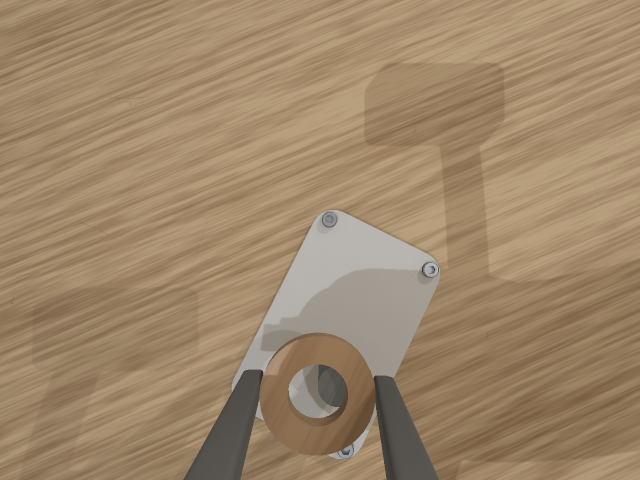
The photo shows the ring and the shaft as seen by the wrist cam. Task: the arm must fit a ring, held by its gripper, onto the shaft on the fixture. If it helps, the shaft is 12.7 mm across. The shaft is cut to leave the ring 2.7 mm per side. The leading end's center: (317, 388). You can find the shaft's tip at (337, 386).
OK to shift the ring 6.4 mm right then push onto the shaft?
Yes. It's already straight, so go ahead.

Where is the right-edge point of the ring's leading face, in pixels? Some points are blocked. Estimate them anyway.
(372, 385)

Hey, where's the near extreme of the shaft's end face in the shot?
(336, 366)

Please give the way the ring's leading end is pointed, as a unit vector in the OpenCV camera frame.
[-0.03, 0.06, 1.00]

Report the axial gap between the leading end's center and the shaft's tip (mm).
2.4 mm

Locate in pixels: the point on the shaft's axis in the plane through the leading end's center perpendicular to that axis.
(337, 389)

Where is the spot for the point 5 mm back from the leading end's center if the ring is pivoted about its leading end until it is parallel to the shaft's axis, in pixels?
(317, 394)

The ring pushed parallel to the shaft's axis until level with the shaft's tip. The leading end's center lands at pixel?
(317, 385)
